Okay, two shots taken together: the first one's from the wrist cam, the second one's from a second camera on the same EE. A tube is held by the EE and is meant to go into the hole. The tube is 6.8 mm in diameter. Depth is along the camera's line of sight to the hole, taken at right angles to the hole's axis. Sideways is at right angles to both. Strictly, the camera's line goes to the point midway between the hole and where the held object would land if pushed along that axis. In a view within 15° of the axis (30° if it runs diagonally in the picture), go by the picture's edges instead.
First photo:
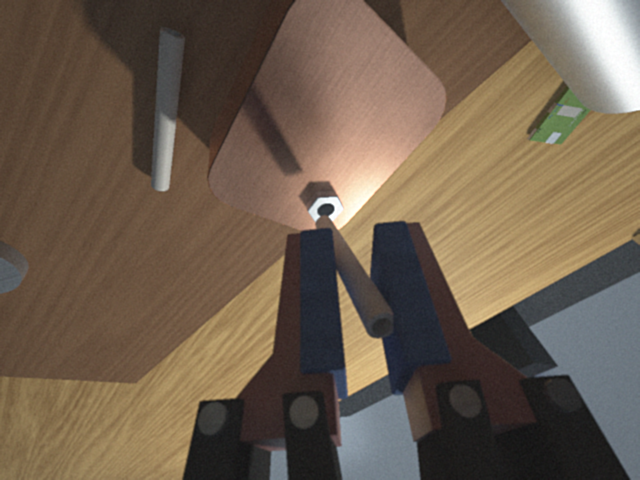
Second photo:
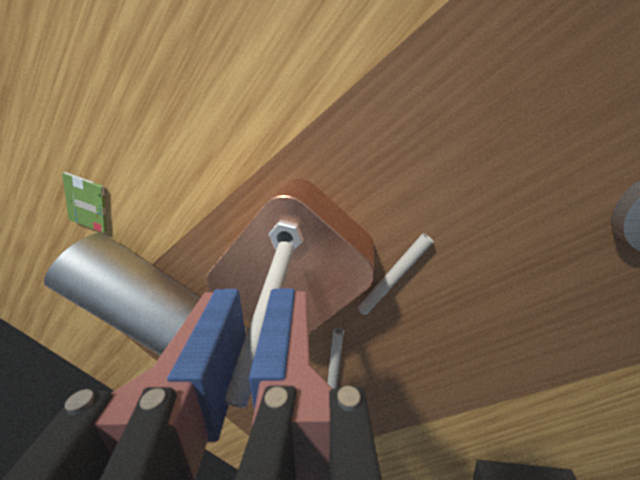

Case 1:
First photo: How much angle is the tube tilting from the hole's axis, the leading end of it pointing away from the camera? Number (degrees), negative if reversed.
22
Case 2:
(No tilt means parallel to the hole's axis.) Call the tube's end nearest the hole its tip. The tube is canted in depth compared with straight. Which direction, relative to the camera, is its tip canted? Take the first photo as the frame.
Away from the camera
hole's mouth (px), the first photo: [326, 210]
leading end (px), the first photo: [323, 223]
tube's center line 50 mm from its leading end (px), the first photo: [366, 299]
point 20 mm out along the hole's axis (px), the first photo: [338, 246]
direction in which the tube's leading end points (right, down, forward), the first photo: [-0.19, -0.40, 0.89]
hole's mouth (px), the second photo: [284, 238]
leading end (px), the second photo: [286, 247]
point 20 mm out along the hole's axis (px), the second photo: [270, 262]
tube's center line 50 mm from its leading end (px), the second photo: [245, 371]
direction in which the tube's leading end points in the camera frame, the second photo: [0.18, -0.75, 0.63]
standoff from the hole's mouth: 7.3 mm
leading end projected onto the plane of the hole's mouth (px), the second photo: [290, 239]
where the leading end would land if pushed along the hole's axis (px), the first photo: [319, 211]
